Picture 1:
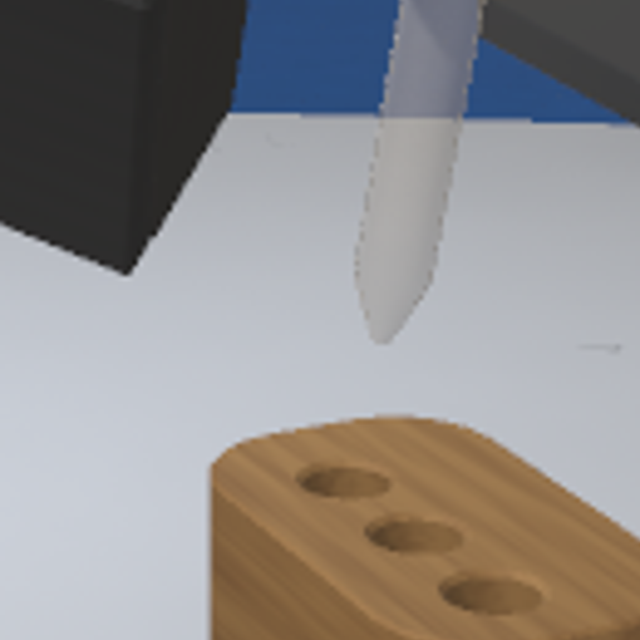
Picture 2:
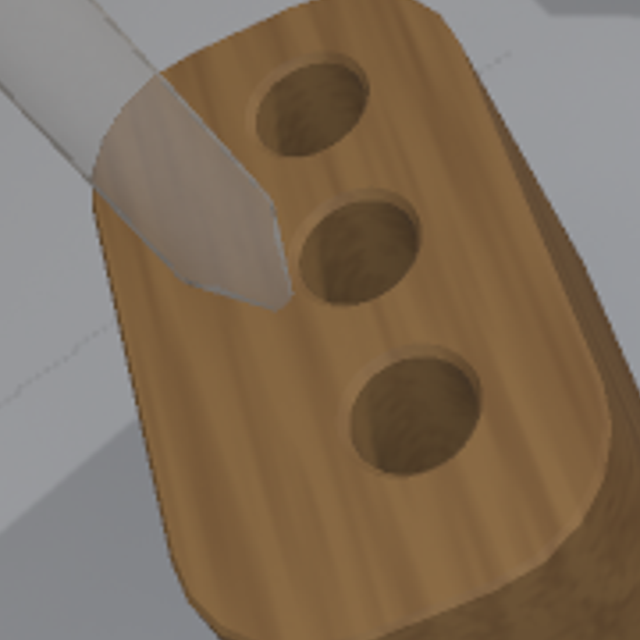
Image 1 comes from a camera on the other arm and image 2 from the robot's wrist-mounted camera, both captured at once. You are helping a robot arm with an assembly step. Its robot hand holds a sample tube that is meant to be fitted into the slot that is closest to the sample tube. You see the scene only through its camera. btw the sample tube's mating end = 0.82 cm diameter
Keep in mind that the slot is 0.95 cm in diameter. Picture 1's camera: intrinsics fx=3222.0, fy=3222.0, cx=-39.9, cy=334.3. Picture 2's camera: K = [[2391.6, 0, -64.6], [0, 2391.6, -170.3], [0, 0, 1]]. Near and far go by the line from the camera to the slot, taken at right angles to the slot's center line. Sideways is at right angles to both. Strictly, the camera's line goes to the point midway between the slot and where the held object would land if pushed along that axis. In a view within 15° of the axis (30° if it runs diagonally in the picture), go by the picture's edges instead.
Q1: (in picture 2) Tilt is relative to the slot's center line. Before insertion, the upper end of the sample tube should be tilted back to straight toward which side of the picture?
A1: Right

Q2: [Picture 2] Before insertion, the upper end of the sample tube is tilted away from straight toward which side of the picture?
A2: Left

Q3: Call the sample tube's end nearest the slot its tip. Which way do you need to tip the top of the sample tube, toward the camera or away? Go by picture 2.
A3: toward

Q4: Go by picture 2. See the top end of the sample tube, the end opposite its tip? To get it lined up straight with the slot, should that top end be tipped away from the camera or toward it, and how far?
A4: Toward the camera, 7 degrees.

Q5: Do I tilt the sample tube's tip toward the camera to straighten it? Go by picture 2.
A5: No.

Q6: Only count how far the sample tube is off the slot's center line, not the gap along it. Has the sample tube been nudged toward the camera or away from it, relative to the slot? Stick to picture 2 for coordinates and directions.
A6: Away from it

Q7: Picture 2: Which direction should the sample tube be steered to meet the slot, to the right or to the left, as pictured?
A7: It should be steered to the right.

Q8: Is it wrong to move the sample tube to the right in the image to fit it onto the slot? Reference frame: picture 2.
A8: No
